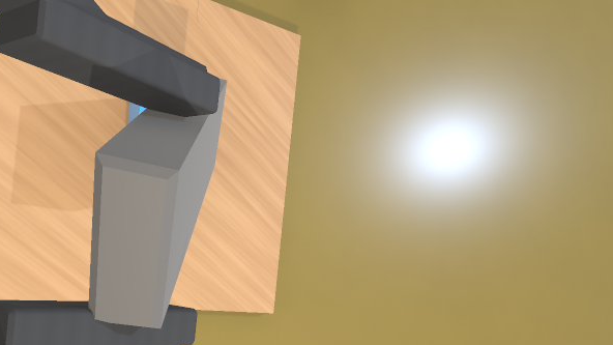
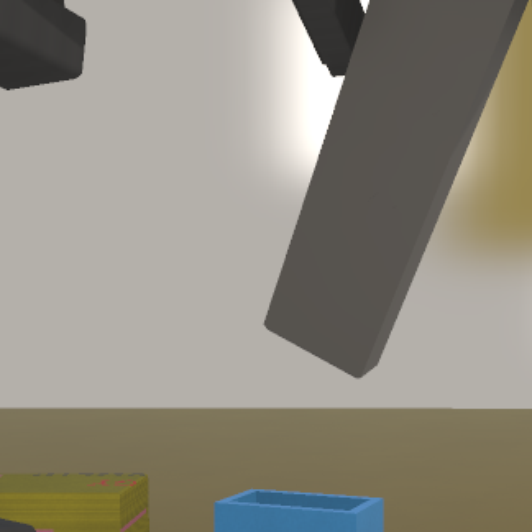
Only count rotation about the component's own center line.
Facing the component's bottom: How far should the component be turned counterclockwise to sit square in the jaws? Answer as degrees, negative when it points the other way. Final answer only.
-4.2
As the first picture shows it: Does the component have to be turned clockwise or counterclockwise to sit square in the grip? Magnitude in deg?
Counterclockwise, 4.2°
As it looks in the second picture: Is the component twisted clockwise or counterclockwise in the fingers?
Clockwise
